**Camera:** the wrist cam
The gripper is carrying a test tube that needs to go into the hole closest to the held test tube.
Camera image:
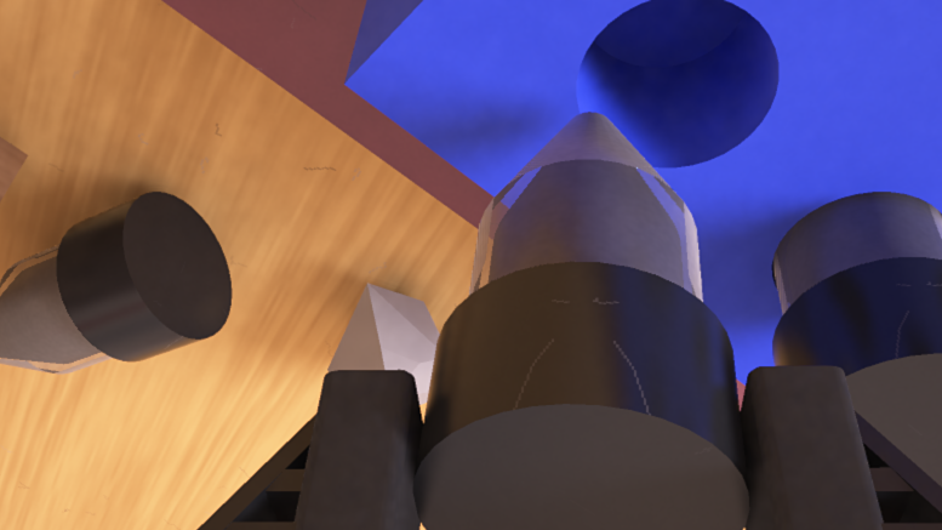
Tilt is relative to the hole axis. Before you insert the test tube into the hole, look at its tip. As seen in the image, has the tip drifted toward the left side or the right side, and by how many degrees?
The right side, 2 degrees
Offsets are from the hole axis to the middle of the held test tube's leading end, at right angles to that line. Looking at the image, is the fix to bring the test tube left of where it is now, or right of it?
The fix is to bring it right.
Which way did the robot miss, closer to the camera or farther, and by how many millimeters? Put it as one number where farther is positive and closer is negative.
+1.7 mm
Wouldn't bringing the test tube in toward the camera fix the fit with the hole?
Yes
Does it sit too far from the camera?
Yes.
